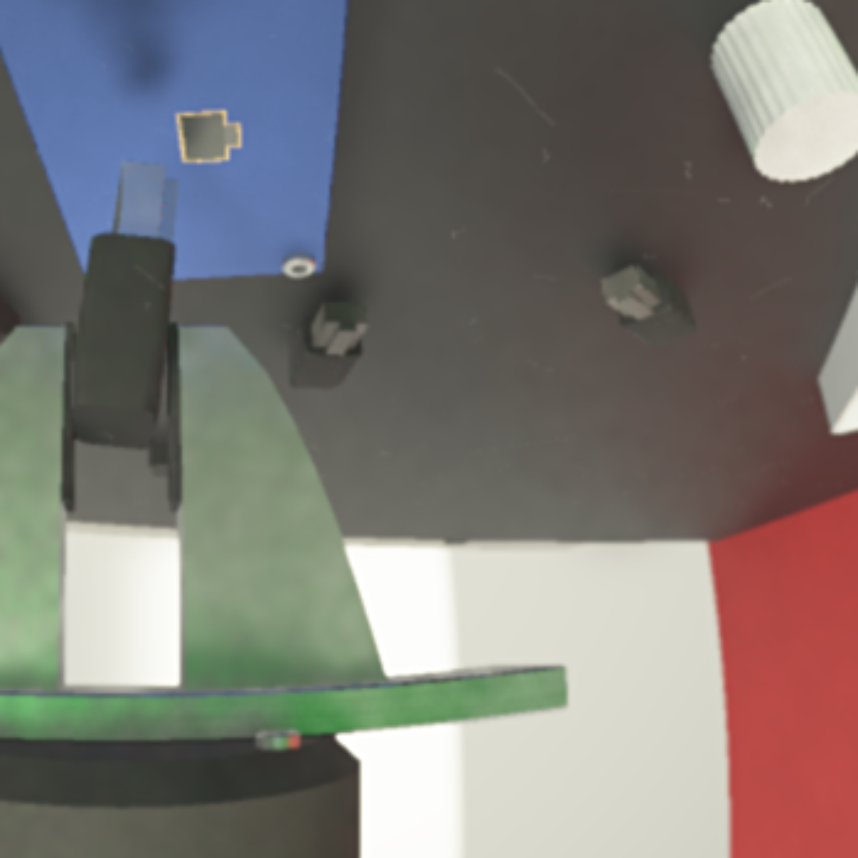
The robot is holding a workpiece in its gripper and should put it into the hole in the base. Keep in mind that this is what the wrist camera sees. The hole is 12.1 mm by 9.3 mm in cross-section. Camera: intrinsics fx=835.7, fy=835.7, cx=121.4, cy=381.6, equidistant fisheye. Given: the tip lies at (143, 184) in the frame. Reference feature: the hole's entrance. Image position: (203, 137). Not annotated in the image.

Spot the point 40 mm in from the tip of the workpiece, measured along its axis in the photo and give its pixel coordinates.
(113, 424)

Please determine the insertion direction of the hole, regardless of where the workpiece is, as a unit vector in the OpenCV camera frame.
[0.01, -0.92, 0.39]

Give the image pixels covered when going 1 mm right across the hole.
6.0

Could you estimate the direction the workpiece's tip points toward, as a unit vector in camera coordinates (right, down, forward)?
[0.11, -0.91, 0.40]

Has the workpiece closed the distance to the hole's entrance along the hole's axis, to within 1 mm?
no

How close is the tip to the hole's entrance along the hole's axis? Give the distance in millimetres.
12.1 mm

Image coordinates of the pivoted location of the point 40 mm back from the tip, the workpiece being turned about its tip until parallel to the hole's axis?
(142, 427)

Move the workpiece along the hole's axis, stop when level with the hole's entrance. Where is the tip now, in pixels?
(143, 126)

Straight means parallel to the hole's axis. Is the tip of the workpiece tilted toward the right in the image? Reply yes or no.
yes

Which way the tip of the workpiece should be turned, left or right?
It should be turned to the left.

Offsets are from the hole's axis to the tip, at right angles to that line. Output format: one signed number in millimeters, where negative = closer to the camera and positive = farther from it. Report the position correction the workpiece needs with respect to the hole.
3.3

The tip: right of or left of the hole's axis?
left

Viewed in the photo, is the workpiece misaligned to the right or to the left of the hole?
Left

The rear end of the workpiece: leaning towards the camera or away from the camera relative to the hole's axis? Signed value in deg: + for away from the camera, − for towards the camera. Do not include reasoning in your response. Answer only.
-1.0

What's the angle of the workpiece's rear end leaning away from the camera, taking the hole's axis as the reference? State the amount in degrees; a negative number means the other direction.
-1.0

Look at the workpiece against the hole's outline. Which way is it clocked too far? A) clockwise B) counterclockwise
A

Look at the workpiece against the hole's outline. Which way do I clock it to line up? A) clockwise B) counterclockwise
B

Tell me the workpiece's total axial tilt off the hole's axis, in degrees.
5.6°
